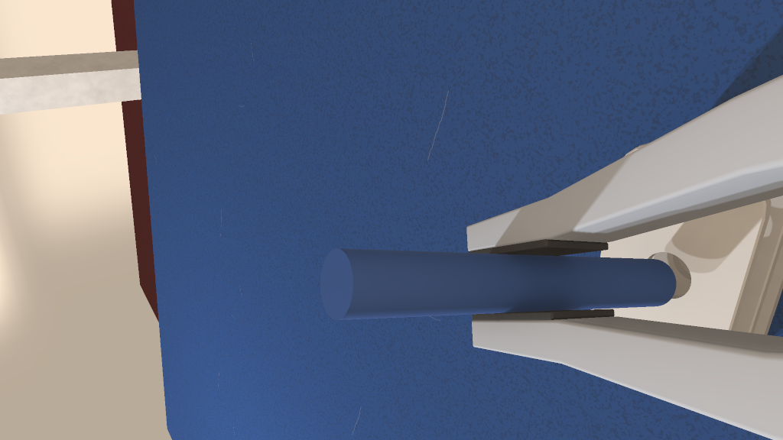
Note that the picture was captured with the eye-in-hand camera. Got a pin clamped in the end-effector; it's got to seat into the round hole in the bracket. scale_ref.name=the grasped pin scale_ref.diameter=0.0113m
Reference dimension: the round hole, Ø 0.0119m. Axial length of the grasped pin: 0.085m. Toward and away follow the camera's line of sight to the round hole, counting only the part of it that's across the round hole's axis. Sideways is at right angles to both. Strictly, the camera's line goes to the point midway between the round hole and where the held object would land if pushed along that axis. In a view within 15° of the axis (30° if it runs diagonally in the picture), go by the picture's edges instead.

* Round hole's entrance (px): (666, 275)
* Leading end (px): (653, 282)
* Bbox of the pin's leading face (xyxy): [632, 259, 676, 306]
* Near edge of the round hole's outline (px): (686, 264)
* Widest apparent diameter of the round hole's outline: 52 px
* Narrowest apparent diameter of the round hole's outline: 42 px
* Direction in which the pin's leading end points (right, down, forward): [0.84, 0.05, 0.54]
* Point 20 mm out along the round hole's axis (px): (620, 300)
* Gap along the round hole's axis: 5.9 mm
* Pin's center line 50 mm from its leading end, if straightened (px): (512, 359)
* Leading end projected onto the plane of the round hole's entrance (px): (666, 275)
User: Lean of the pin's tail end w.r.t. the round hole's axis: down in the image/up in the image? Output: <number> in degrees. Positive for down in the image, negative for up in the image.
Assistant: -16
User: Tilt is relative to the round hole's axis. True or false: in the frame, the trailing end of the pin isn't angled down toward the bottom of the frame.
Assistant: True
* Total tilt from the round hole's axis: 17°
